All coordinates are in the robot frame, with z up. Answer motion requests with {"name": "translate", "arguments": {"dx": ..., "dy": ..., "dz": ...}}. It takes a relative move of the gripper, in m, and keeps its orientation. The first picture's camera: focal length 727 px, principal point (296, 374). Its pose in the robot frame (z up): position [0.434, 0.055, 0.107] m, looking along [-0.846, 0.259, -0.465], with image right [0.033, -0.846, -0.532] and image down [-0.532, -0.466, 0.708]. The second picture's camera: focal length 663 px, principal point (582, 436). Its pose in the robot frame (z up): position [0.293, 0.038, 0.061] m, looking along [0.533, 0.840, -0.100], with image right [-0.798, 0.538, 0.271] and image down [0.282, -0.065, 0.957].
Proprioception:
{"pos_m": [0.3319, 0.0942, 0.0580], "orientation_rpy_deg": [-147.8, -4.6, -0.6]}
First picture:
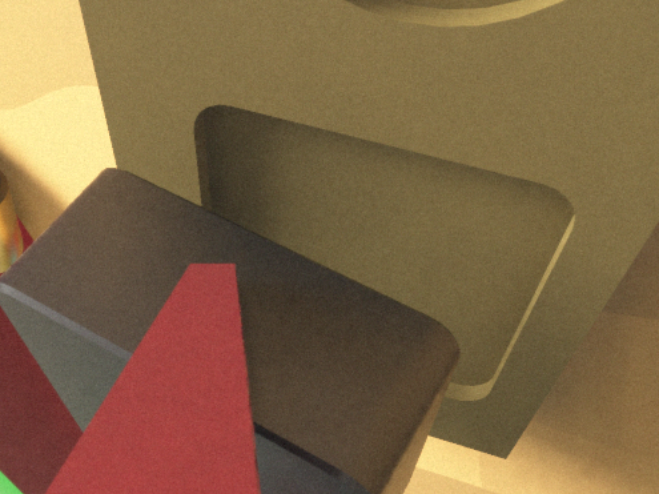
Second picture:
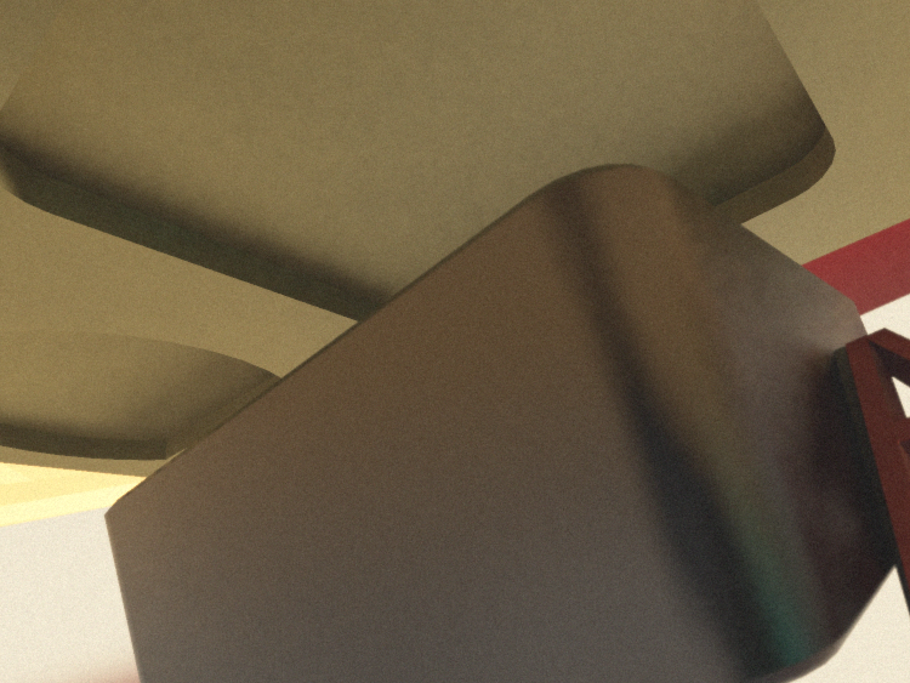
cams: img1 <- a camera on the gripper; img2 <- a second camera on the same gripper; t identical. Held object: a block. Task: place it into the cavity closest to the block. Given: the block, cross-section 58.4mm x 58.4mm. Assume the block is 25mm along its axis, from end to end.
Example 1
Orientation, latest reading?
[-147.8, -4.6, -0.6]

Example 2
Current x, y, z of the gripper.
[0.3319, 0.0942, 0.0580]

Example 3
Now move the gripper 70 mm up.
{"name": "translate", "arguments": {"dx": 0.0000, "dy": 0.0000, "dz": 0.0700}}
